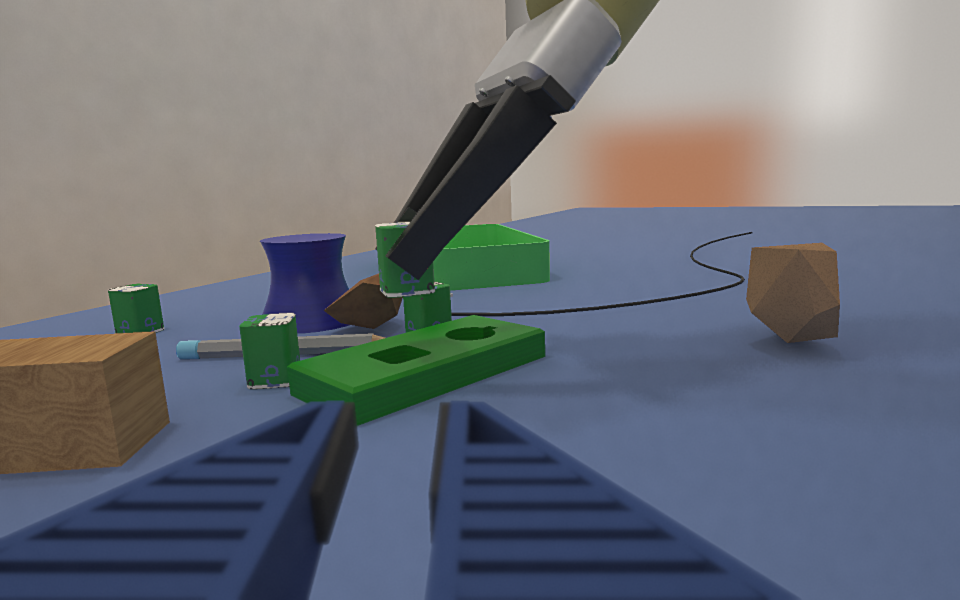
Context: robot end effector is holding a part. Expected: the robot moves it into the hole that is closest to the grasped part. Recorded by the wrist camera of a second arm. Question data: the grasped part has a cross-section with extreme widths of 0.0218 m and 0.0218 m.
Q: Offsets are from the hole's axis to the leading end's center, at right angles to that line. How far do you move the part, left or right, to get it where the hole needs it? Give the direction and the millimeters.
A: 5.4 mm left
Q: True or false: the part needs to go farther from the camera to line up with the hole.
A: False
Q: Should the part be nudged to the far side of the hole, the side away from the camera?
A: No
